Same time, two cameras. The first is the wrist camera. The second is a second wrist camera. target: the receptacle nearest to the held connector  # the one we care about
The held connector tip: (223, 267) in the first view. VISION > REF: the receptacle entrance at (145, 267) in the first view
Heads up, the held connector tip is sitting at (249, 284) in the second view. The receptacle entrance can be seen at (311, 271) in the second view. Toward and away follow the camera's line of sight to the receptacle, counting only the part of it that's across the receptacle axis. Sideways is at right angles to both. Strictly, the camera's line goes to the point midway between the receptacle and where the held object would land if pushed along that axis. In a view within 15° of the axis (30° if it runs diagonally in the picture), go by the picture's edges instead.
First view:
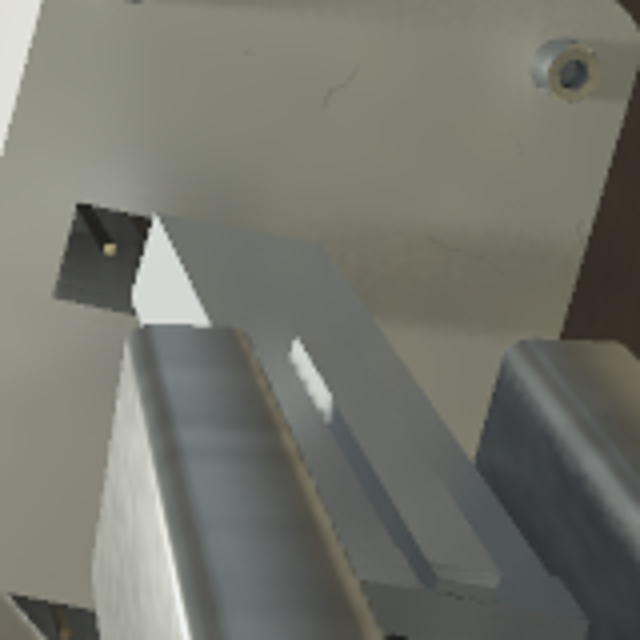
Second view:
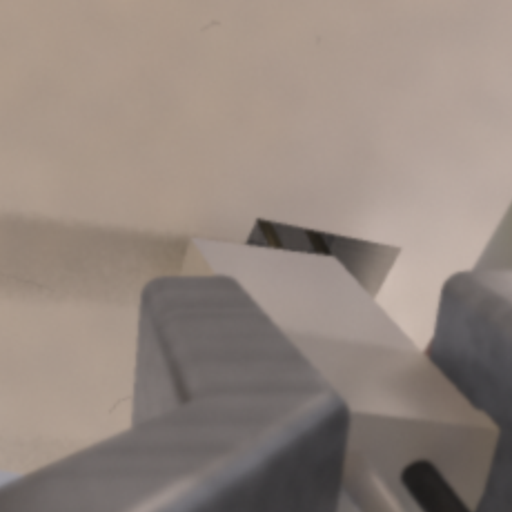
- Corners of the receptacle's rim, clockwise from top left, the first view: (77, 201), (239, 237), (213, 332), (52, 298)
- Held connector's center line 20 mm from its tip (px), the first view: (380, 555)
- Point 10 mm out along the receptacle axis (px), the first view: (211, 368)
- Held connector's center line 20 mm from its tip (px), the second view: (350, 424)
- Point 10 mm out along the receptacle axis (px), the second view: (351, 346)
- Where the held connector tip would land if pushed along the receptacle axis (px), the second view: (245, 277)
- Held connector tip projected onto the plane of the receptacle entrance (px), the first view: (216, 258)
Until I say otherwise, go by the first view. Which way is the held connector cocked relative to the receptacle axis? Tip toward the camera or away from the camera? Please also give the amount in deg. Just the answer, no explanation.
Toward, 4 degrees
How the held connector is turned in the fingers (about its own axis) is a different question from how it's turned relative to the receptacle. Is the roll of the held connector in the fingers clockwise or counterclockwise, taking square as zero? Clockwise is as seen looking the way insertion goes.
Clockwise
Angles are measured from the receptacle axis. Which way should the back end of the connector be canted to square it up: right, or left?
It should be canted right.
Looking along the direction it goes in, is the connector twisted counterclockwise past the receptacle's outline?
Yes.
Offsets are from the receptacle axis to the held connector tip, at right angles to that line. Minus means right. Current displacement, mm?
-4 mm
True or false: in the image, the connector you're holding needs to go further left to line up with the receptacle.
True
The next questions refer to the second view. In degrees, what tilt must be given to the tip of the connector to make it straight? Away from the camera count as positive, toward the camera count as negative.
-5°
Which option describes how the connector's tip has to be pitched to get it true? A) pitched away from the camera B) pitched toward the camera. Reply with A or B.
B
